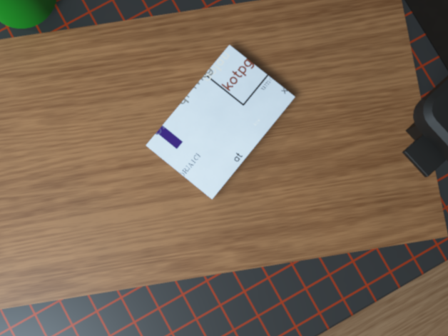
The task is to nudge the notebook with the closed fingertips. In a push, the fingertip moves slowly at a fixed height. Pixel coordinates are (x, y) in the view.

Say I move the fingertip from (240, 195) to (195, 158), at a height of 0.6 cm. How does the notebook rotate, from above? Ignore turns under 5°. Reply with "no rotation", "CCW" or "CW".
CW
